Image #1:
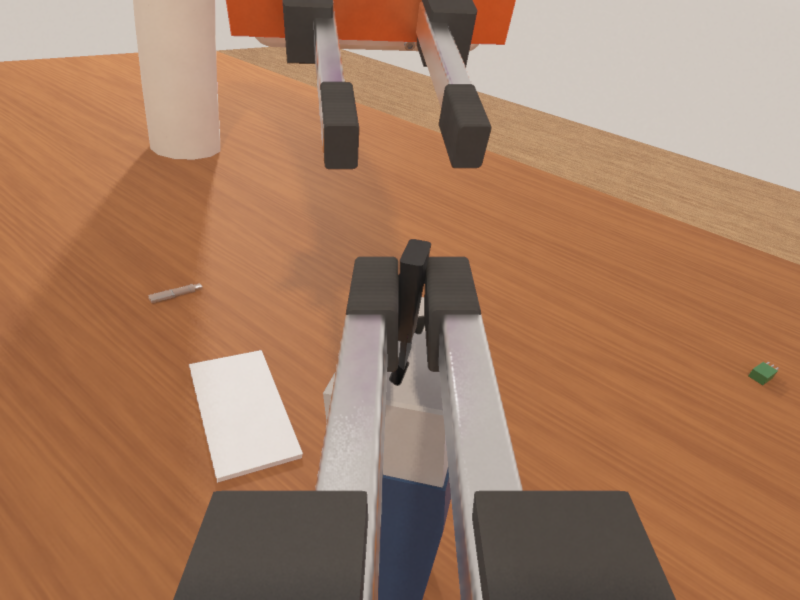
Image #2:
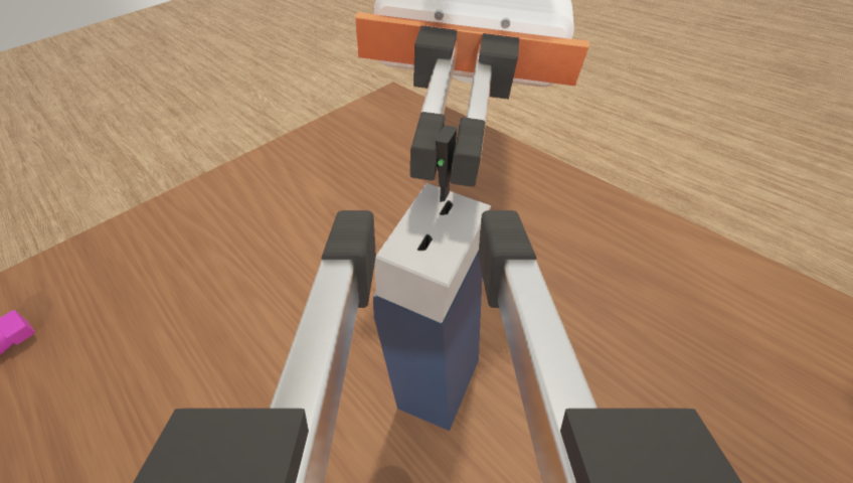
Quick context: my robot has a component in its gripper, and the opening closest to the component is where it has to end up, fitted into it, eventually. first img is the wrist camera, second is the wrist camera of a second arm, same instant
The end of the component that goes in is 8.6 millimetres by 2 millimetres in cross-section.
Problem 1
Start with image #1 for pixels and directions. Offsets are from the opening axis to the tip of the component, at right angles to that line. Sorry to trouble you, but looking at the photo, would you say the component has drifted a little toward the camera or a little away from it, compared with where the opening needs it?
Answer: toward

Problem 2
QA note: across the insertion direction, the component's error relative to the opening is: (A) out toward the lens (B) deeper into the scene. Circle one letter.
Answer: A

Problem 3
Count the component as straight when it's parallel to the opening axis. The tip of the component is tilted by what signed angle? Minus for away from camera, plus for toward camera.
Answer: -2°

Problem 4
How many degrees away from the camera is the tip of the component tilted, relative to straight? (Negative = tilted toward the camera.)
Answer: 2°

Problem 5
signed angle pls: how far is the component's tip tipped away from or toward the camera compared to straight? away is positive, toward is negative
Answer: +2°

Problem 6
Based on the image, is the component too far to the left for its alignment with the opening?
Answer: No

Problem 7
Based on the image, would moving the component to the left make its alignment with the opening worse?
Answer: No

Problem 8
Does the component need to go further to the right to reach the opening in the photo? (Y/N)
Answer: N

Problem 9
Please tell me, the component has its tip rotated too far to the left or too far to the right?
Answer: Too far to the left.

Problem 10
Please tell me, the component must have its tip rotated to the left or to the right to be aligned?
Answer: To the right.
